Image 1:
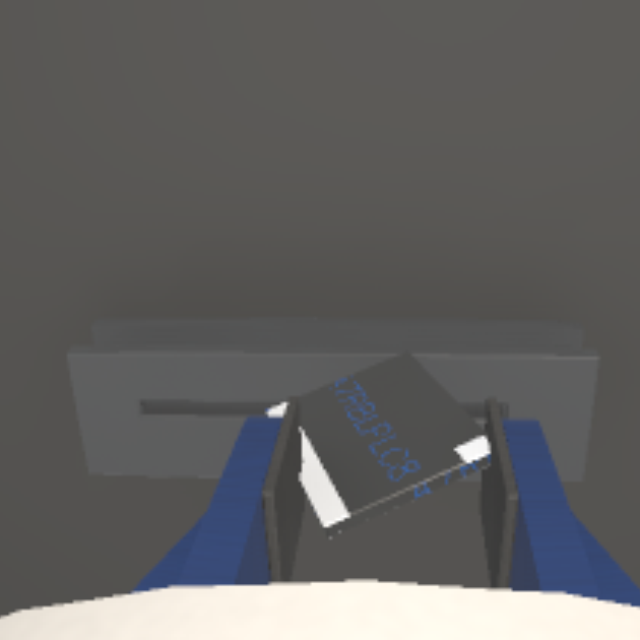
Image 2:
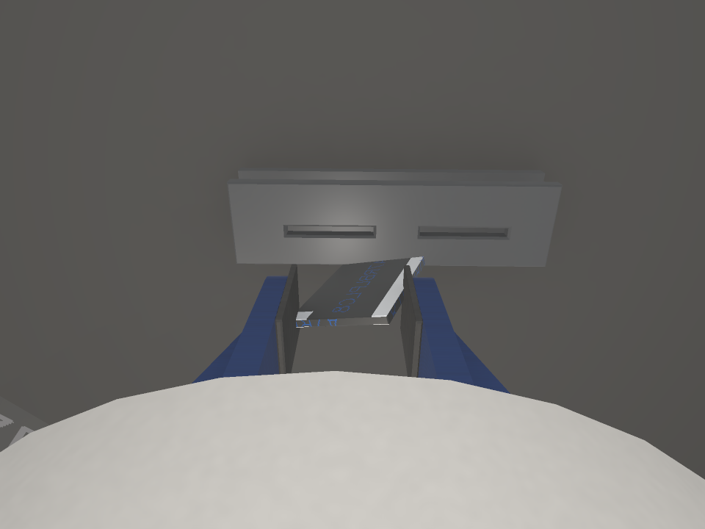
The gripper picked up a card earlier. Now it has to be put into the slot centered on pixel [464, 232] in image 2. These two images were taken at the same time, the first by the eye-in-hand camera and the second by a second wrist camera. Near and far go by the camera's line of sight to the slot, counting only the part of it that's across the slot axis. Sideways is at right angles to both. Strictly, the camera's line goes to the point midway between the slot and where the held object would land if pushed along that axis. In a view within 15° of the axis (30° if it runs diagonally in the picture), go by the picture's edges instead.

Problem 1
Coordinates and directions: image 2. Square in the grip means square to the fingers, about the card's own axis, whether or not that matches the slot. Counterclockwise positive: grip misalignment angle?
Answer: +16°

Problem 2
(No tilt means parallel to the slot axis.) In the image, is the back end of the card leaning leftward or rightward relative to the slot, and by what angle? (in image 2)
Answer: Leftward, 19°

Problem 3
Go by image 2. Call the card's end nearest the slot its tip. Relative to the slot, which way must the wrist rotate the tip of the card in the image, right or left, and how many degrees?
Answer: Left, 19 degrees

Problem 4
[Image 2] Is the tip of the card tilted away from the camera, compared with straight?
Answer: Yes

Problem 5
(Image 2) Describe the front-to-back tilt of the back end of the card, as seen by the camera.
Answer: Leaning toward the camera

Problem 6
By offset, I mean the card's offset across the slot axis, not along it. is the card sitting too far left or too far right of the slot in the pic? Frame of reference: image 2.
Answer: too far left

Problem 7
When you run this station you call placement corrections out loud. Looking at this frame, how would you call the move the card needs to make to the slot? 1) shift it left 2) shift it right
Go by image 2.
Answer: 2

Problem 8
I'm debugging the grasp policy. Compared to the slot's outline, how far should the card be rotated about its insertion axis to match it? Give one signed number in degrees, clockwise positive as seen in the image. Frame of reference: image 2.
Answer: 16°

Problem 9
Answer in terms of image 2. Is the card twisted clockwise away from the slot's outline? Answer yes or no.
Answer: No
